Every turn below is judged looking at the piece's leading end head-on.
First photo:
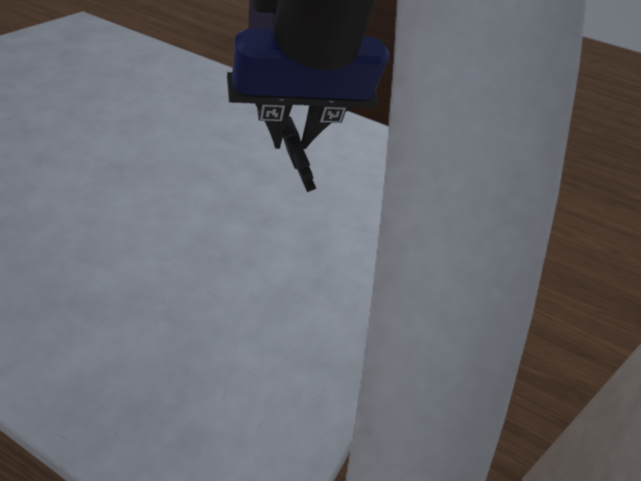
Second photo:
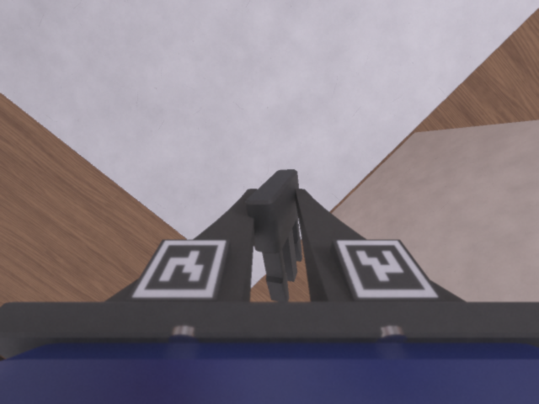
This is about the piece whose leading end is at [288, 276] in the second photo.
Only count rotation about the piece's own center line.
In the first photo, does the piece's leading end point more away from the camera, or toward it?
Toward
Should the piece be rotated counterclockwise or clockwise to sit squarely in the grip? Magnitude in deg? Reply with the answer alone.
Clockwise, 20°
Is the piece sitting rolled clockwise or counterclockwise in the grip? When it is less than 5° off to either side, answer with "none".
Counterclockwise
